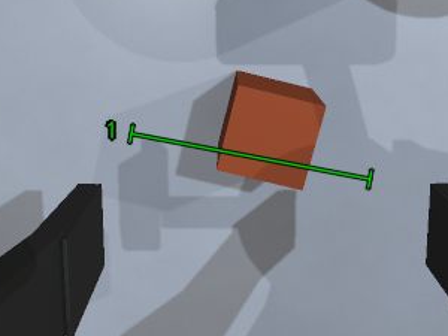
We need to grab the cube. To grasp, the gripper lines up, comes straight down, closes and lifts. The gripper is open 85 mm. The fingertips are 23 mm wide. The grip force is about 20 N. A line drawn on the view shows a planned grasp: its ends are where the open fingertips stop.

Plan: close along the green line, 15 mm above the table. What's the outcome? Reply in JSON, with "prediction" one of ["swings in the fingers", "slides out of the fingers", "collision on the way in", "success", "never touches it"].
{"prediction": "success"}
